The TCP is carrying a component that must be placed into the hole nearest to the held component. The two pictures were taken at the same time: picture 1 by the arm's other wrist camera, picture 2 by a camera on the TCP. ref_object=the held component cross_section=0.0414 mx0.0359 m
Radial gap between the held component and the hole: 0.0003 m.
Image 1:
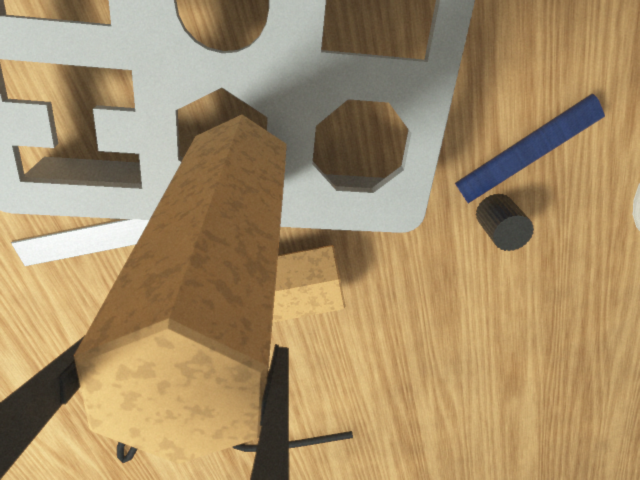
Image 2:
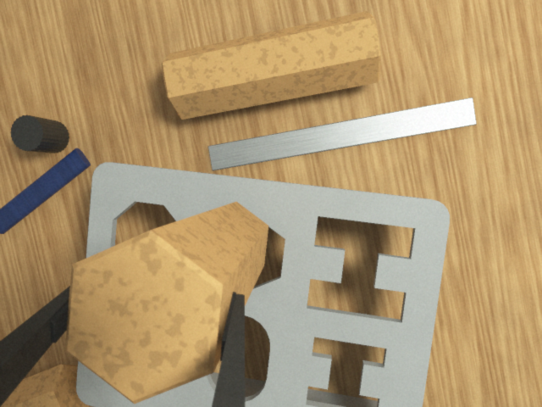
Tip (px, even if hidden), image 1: [241, 163]
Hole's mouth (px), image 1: [222, 139]
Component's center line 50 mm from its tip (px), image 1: [224, 222]
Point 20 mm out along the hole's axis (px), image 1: [217, 156]
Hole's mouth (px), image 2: [249, 253]
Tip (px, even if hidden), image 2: [232, 240]
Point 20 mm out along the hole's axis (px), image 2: [242, 261]
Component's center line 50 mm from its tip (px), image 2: [211, 259]
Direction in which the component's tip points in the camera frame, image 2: [0.08, -0.06, 0.99]
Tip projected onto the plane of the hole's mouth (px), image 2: [235, 238]
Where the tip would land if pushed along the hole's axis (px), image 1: [242, 156]
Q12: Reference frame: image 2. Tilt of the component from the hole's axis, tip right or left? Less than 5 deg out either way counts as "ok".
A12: ok
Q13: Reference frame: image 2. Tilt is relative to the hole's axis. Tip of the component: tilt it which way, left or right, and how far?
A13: 3° to the right
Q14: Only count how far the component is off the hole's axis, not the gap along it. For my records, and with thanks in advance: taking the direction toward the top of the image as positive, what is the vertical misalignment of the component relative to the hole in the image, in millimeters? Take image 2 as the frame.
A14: +8 mm
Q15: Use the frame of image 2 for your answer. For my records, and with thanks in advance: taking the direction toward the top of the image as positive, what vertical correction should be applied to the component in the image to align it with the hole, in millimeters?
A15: -8 mm
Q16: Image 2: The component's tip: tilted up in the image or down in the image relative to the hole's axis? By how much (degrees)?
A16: 0 deg
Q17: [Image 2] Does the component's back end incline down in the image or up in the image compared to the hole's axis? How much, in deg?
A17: 0 deg
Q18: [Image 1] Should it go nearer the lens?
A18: Yes
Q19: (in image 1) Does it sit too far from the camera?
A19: Yes.
